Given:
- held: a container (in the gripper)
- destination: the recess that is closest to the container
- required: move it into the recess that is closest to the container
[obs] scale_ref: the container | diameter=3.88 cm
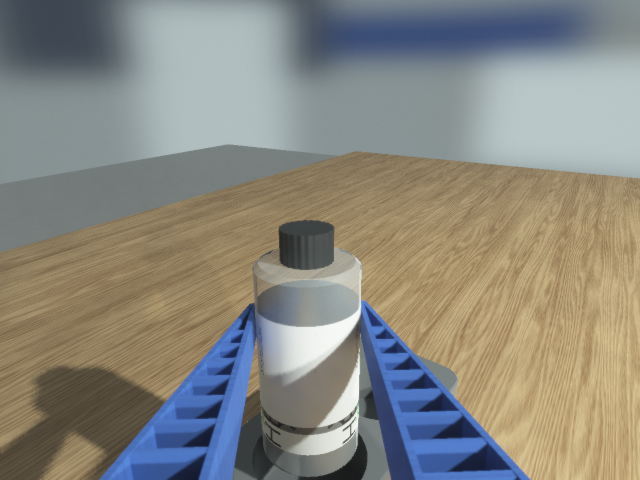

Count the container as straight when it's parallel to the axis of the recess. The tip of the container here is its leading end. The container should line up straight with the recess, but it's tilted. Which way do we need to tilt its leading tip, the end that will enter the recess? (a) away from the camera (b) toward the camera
a
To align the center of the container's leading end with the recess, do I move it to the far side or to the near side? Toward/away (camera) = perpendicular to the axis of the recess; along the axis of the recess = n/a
Far side
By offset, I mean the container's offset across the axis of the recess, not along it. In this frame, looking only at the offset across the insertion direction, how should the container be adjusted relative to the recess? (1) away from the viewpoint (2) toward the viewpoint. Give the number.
1
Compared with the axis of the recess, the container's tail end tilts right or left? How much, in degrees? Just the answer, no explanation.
0 degrees
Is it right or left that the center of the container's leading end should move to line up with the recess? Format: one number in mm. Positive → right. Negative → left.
-0.3
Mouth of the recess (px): (310, 453)
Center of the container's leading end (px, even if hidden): (310, 441)
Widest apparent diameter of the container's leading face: 84 px
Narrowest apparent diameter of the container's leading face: 63 px
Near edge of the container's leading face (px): (311, 476)
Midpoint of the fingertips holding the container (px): (308, 312)
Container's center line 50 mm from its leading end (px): (308, 334)
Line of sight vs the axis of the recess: 43 degrees
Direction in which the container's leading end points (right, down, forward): [0.01, 0.95, 0.31]
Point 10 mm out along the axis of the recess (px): (309, 435)
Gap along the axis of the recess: 8.5 mm
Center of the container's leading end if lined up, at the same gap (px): (309, 437)
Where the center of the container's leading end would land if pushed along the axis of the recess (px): (310, 457)
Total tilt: 3 degrees
